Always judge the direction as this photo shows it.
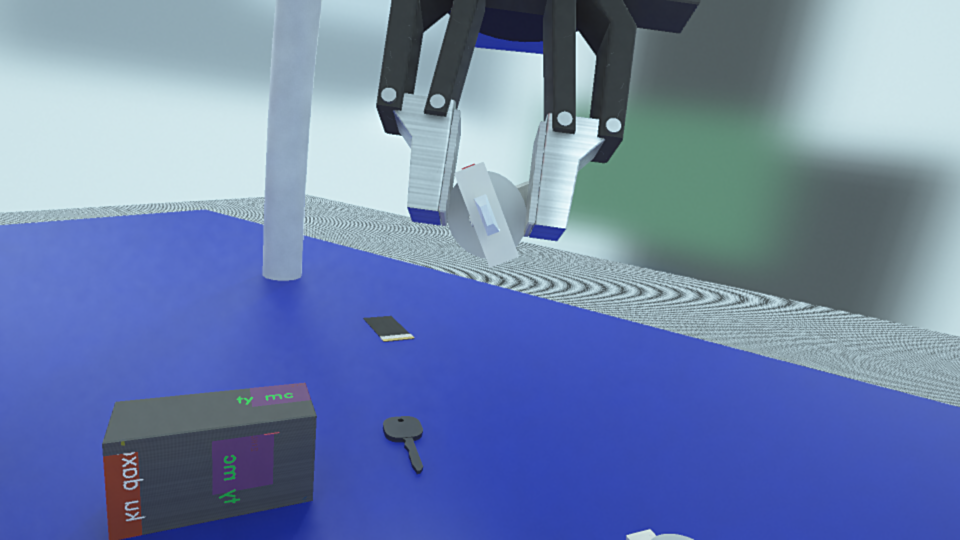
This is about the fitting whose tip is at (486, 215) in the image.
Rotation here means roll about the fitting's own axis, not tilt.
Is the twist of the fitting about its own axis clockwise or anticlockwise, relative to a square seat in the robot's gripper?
anticlockwise
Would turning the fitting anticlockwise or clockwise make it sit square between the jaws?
clockwise
